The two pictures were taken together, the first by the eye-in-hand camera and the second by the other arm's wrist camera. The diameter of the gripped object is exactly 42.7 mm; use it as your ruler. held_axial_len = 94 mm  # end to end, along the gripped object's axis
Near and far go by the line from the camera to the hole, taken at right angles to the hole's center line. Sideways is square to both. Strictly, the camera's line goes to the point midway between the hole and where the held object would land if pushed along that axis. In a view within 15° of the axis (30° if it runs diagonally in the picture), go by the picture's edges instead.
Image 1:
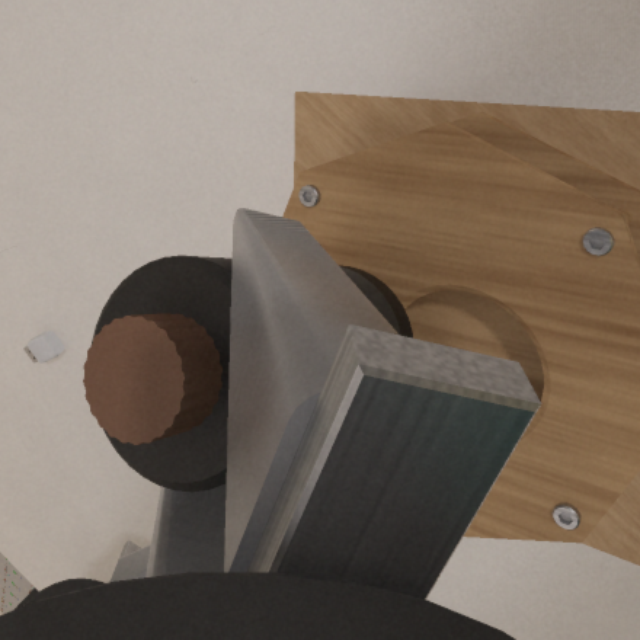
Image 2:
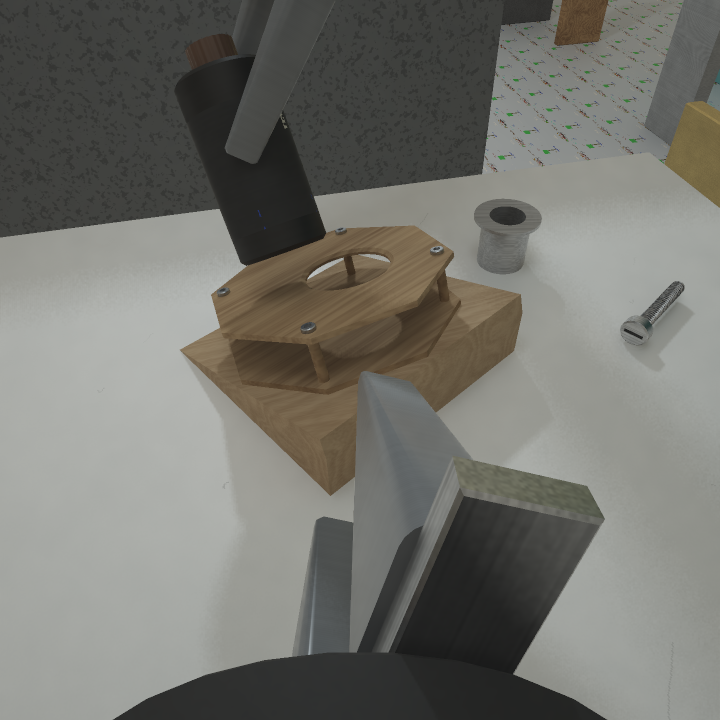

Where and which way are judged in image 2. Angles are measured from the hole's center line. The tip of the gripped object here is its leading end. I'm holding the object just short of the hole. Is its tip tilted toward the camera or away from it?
Toward the camera.
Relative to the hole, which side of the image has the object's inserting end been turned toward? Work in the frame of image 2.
Right
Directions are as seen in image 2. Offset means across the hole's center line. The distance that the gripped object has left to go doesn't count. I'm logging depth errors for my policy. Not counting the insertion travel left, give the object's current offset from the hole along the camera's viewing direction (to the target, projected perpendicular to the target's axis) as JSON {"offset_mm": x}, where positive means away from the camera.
{"offset_mm": -8.0}
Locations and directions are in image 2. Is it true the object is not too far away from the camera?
Yes
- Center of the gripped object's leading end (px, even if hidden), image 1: [340, 342]
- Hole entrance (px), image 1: [460, 367]
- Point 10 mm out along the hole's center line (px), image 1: [446, 381]
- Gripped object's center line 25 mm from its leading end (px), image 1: [302, 349]
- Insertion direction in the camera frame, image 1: [0.61, -0.20, 0.77]
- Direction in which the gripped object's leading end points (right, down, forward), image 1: [0.50, 0.10, 0.86]
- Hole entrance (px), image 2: [347, 267]
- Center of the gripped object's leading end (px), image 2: [285, 251]
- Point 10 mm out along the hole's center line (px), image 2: [342, 249]
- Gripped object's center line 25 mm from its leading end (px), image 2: [266, 200]
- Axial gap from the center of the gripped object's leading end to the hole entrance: 0.0194 m
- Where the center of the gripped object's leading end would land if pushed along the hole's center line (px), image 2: [296, 288]
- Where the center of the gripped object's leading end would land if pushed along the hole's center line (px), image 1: [373, 320]
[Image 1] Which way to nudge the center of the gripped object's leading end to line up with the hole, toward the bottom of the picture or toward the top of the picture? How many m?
0.0252 m down
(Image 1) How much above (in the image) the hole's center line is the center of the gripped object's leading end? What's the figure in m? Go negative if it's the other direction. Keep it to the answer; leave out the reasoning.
0.0252
